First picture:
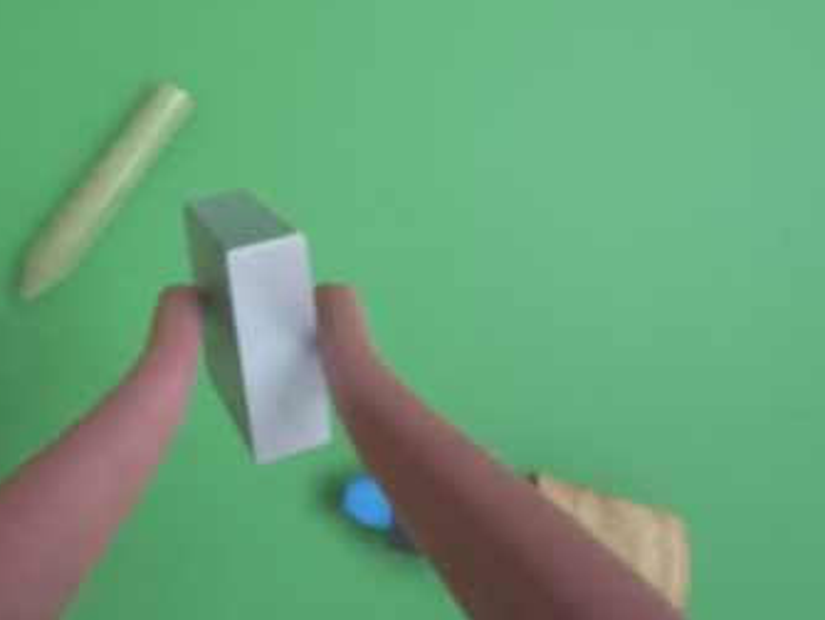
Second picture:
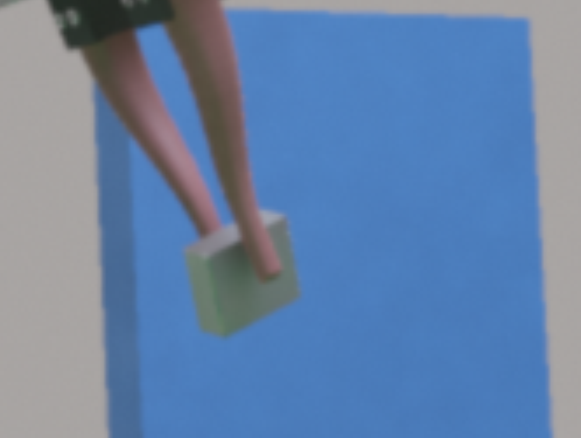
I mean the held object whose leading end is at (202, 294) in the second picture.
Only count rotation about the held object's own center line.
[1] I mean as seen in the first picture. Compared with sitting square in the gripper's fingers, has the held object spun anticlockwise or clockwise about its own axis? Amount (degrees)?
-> 18° anticlockwise
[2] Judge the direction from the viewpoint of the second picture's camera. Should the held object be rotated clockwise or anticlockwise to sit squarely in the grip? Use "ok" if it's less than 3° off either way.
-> Anticlockwise
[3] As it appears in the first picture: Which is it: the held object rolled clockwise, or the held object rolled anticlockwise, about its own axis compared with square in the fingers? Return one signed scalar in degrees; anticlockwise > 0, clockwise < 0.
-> +18
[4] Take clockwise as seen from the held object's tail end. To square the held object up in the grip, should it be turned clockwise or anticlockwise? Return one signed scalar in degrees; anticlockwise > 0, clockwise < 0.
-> -18
